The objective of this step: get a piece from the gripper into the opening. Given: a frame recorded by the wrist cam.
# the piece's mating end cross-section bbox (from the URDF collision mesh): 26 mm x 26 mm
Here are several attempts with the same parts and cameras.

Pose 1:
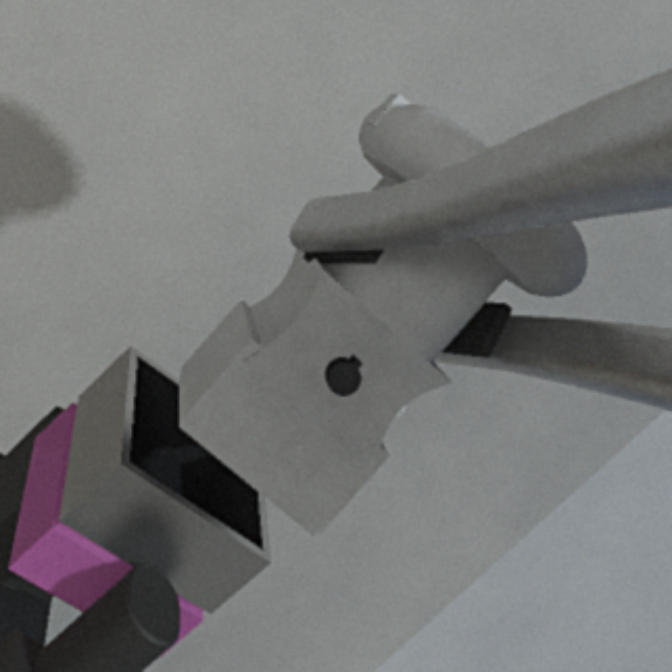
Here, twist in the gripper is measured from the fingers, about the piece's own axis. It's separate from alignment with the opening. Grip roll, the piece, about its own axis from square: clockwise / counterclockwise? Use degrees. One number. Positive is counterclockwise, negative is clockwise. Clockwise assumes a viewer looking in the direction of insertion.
-12

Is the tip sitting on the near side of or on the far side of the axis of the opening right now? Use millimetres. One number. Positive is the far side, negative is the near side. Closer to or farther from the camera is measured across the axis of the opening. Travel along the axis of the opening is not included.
-8.6

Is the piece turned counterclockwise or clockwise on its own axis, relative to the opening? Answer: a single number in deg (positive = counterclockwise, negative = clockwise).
-13
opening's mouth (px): [197, 448]
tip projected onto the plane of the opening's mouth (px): [197, 489]
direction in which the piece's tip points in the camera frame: [-0.66, 0.75, 0.00]

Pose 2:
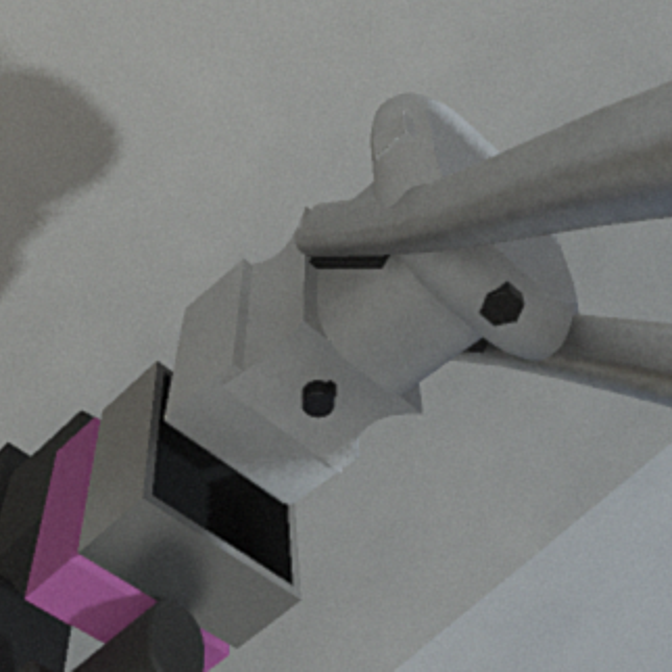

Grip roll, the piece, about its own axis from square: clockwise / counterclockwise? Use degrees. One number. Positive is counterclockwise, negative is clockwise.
-1

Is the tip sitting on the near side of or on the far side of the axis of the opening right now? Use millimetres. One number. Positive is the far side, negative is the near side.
10.7

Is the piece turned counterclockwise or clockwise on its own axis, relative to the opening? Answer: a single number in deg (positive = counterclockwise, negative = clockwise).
-1
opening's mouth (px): [225, 474]
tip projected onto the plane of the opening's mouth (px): [221, 414]
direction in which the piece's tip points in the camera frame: [-0.69, 0.61, 0.38]

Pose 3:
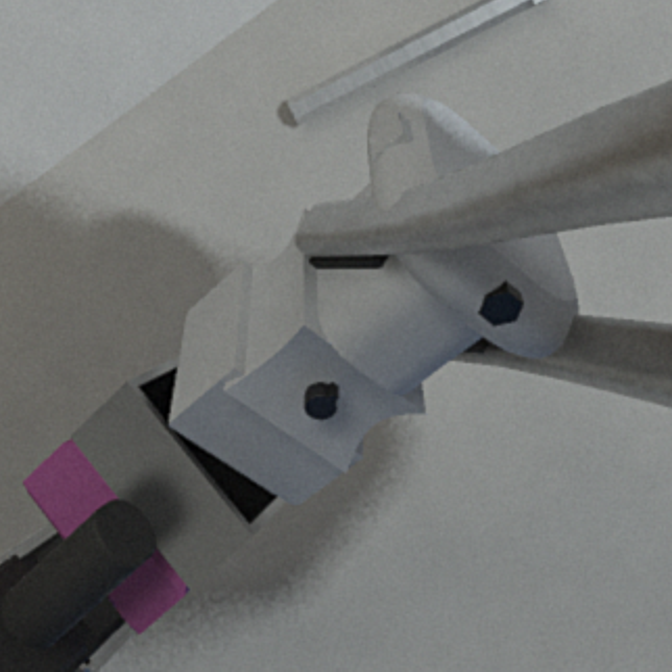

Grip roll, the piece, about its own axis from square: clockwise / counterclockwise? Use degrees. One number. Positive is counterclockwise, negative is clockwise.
0

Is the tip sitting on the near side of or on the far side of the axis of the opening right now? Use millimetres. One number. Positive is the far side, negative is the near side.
-1.4

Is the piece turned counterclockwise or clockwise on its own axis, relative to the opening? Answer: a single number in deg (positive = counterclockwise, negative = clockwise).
32
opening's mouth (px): [225, 431]
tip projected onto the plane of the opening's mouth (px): [216, 426]
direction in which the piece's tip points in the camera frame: [-0.68, 0.63, 0.39]
